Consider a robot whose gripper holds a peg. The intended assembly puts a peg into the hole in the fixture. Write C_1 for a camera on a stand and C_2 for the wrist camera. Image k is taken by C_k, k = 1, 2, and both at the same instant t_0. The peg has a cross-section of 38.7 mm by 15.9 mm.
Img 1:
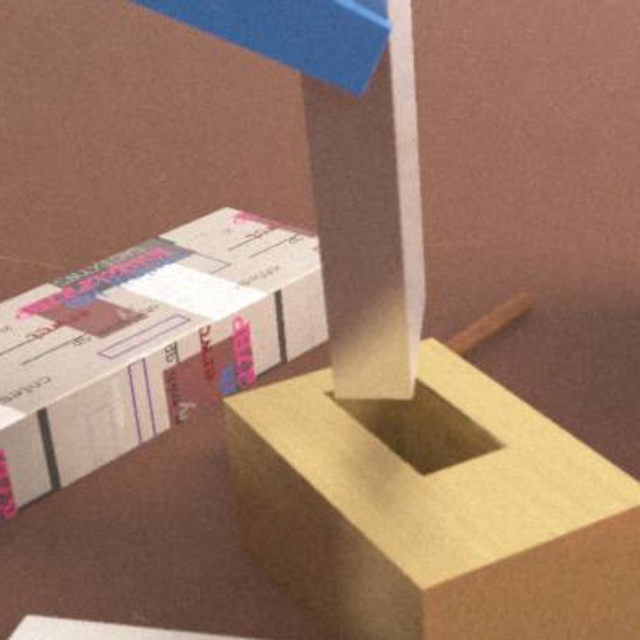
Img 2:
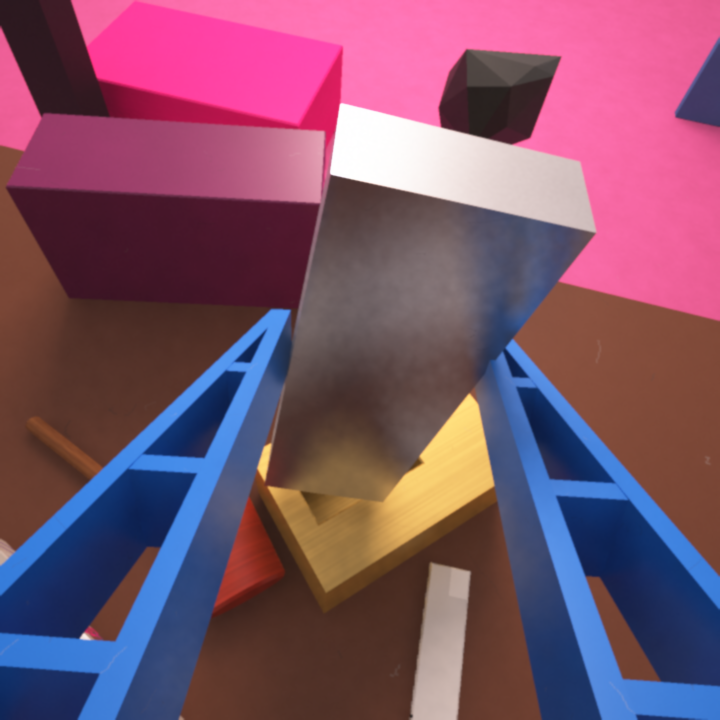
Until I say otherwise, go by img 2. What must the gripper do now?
Tilt the peg's top 8.3° to the left, pivoting on its leading end. Turn it 35.7° anticlockwise, as seen from its top. Move the peg 10 mm to the right and 7 mm away from the viewer. Then slide it straight in.
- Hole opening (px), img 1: (410, 417)
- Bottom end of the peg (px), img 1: (382, 344)
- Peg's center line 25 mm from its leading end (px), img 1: (374, 243)
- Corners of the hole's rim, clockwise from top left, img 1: (322, 390), (400, 367), (505, 446), (423, 474)
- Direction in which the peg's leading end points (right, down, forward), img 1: [0.01, 0.77, 0.64]
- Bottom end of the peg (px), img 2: (326, 470)
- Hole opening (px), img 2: (357, 468)
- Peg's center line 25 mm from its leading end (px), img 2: (341, 440)
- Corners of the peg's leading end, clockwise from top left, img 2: (271, 439), (385, 456), (383, 502), (264, 485)
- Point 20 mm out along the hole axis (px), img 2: (361, 445)
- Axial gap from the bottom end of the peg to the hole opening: 12 mm
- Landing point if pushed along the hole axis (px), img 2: (326, 484)
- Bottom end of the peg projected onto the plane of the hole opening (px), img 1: (384, 393)
